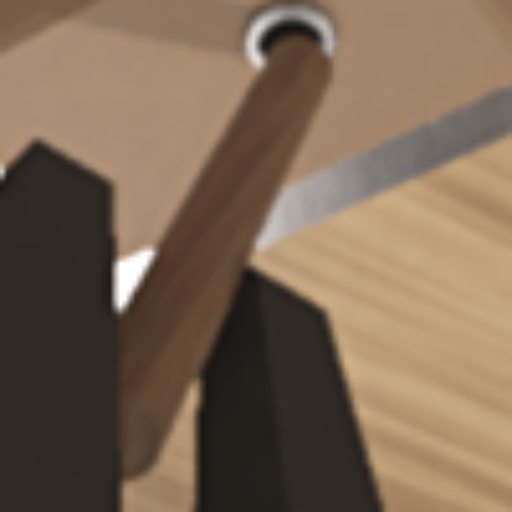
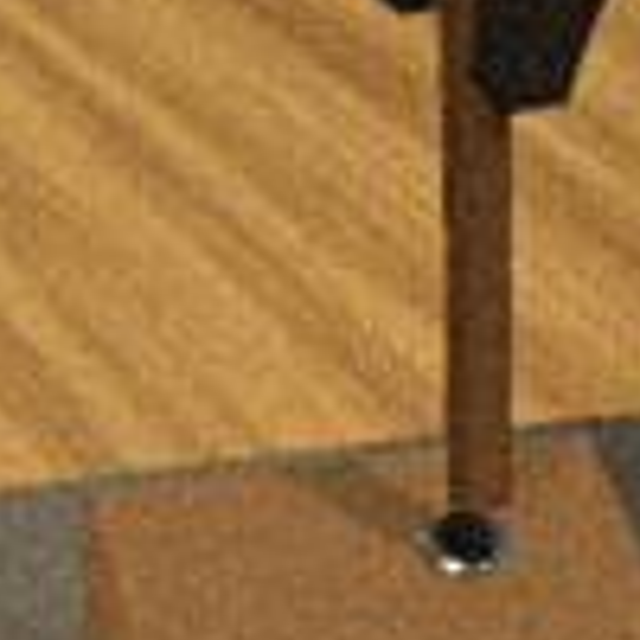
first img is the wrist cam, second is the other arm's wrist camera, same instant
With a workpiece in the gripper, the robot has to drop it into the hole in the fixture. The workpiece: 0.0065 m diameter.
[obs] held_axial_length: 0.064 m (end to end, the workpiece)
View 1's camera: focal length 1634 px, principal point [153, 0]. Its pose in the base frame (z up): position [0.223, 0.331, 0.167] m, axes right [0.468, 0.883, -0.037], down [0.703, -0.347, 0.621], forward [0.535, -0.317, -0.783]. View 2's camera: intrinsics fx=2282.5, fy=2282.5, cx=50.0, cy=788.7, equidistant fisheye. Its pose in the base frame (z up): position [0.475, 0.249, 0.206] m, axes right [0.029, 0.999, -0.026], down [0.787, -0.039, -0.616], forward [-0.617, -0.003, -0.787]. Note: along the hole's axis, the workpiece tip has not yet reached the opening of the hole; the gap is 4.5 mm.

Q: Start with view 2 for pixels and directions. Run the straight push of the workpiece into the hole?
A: No. Swing the workpiece's tail end 8° right and 22° to the near side, pivoting on its tip. Move the workpiece 0.8 mm left and 0.6 mm to the near side. Then push it straight in.
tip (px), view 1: [299, 68]
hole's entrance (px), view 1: [290, 44]
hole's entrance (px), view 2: [465, 534]
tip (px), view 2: [479, 499]
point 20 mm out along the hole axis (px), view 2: [488, 385]
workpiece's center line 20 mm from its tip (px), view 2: [478, 305]
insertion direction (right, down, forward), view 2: [0.03, 0.62, 0.79]
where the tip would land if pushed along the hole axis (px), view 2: [474, 531]
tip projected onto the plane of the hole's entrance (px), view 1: [298, 38]
